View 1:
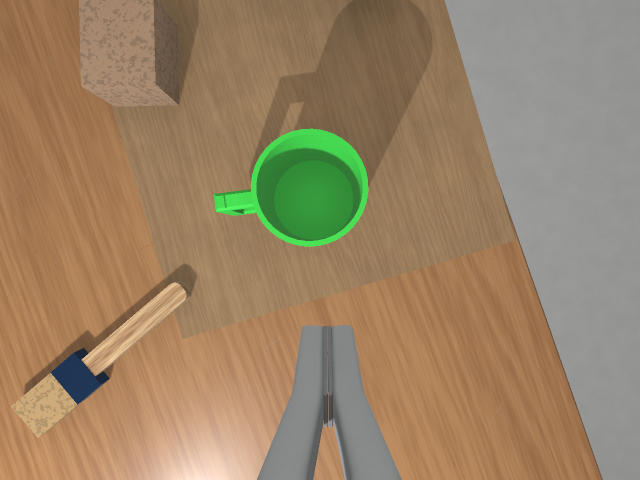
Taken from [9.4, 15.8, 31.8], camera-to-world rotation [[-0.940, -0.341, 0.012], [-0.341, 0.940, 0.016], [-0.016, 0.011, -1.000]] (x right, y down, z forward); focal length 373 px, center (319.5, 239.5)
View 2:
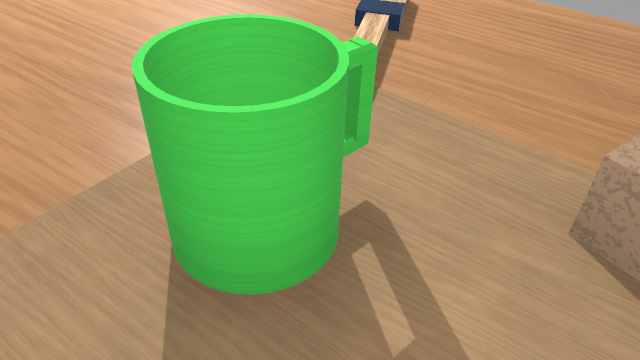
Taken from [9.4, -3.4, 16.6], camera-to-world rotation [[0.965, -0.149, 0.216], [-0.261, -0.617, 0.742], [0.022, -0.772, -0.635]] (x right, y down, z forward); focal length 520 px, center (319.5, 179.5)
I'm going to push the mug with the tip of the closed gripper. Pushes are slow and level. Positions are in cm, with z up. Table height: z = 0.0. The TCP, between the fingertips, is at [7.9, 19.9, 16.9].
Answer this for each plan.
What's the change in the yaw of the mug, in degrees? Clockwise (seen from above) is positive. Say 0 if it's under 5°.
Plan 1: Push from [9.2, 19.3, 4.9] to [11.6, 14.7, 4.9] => 0
